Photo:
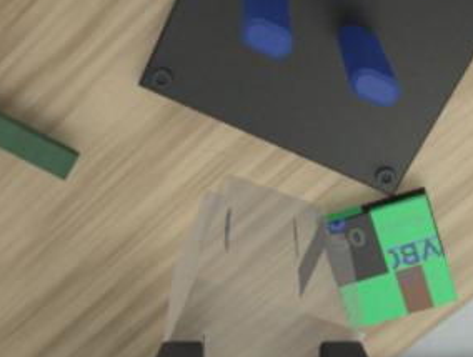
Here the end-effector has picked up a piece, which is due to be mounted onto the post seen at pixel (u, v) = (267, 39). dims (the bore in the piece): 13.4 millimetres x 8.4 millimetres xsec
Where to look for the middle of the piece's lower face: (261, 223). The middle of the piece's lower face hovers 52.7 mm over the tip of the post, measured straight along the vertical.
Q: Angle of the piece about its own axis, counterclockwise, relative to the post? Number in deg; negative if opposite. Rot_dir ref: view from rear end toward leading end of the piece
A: 4

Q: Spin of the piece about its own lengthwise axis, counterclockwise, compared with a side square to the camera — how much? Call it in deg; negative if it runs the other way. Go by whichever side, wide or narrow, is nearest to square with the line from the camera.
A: -22

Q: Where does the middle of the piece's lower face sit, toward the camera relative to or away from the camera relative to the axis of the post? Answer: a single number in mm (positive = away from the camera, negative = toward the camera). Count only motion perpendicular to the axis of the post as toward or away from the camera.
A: 20

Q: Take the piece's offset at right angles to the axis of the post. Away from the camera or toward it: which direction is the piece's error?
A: Away from the camera.

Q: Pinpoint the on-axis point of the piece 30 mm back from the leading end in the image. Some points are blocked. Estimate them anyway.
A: (261, 316)

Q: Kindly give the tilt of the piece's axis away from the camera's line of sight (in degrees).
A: 28 degrees

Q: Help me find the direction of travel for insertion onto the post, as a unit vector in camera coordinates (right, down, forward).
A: [0.00, -0.38, 0.93]

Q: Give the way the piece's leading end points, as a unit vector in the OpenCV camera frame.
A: [0.00, -0.38, 0.93]

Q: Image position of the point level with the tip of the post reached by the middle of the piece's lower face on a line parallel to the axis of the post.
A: (260, 118)

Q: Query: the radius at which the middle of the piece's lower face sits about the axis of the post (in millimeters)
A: 20 mm
